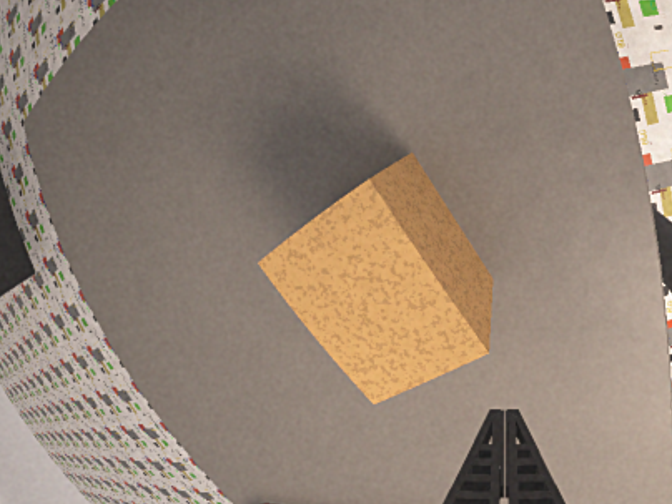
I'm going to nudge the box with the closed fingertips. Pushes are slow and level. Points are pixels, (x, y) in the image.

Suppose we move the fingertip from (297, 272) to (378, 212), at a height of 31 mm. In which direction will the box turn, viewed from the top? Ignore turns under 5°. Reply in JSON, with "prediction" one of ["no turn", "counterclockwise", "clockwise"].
{"prediction": "clockwise"}
